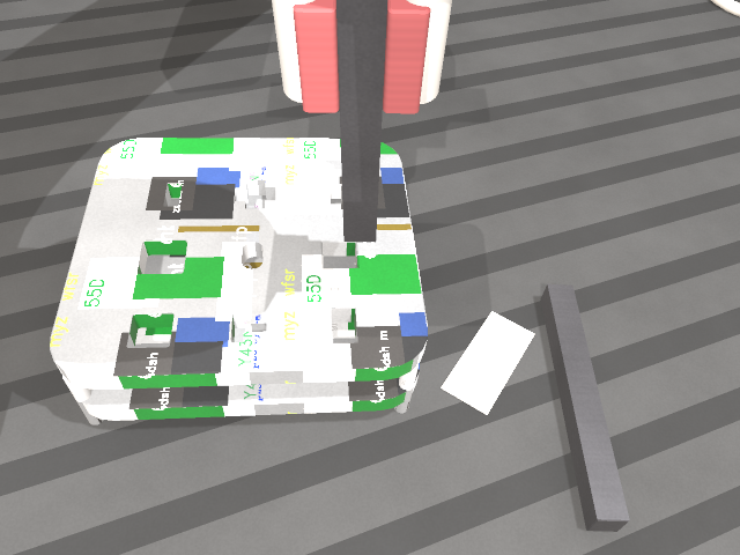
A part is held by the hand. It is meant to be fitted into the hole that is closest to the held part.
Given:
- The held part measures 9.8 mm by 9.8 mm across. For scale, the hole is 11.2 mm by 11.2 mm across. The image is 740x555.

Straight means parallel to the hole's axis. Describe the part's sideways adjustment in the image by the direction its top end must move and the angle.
Right, 2°
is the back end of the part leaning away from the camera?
no
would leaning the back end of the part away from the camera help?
yes
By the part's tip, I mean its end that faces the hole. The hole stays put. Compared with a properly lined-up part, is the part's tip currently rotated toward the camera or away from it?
The tip is rotated 9° away from the camera.
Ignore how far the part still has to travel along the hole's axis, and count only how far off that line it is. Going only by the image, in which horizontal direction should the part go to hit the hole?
Leftward
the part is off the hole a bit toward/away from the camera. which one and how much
toward, 2.5 mm
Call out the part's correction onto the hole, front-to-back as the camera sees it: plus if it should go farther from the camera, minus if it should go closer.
+2.5 mm
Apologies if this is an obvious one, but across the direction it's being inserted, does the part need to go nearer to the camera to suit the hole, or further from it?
further
